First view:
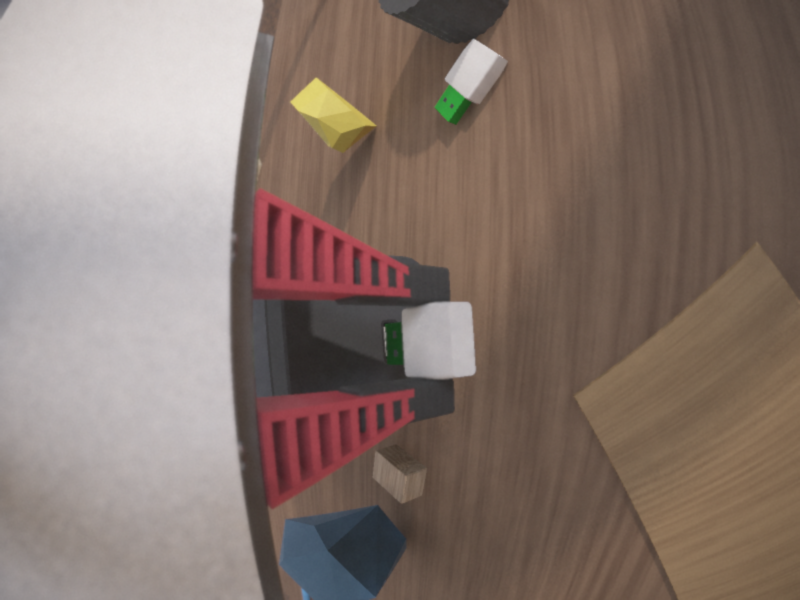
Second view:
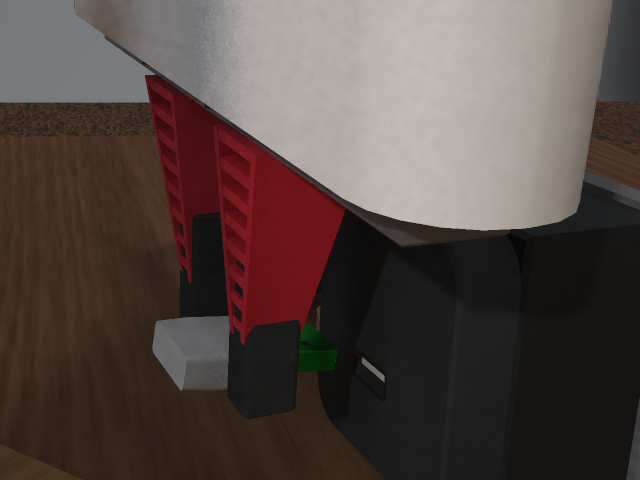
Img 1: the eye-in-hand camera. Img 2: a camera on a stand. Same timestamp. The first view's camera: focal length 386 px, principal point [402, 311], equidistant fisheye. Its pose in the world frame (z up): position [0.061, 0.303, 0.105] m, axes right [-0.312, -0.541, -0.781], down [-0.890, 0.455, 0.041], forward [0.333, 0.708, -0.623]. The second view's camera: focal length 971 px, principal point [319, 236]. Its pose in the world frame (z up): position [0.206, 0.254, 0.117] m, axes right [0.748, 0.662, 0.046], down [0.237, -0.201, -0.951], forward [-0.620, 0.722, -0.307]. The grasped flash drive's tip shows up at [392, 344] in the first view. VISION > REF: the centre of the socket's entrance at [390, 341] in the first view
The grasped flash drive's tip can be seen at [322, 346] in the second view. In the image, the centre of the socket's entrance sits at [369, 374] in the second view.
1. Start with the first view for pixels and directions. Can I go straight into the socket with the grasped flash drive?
No. Tilt the grasped flash drive's rear end 7.2° away from the camera, pivoting on its tip. Roll it 2.8° counterclockwise, as seen from its rear end. Shift the grasped flash drive 1.0 mm up in the image and 7.7 mm away from the camera. Then guide it straight in.
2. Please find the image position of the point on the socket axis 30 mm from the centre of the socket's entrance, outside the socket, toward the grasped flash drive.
[456, 339]
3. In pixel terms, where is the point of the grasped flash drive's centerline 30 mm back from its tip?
[455, 339]
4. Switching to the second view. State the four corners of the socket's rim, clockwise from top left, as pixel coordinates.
[356, 351], [384, 375], [383, 398], [354, 372]
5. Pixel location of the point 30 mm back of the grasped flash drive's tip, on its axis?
[181, 353]
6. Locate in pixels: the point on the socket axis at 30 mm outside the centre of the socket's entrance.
[233, 397]
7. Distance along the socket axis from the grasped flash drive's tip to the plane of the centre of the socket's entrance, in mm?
11.0 mm
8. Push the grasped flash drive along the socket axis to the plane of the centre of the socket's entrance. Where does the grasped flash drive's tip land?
[370, 339]
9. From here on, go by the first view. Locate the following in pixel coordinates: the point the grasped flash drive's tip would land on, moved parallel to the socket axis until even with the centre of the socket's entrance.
[371, 344]
